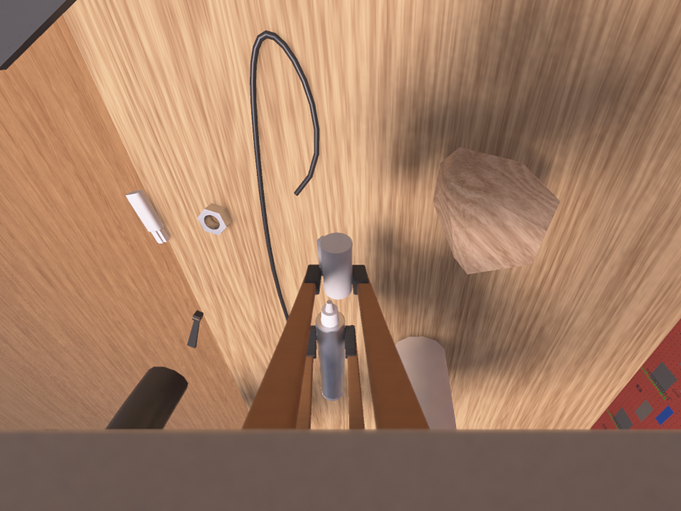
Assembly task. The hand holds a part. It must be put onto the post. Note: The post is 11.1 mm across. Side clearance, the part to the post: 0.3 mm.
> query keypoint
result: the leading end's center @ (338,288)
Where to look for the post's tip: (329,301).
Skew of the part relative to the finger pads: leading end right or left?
right

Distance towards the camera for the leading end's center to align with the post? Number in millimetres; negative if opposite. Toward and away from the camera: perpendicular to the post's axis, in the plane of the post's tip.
-11.9

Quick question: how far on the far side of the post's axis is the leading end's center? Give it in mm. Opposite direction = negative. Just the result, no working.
-11.9
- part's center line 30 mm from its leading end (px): (336,242)
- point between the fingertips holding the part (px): (336,270)
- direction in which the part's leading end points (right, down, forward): [0.03, 0.72, 0.69]
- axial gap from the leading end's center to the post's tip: 22.6 mm
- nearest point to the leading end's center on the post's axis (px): (328,272)
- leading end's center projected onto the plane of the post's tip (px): (338,318)
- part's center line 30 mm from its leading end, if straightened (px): (337,240)
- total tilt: 4°
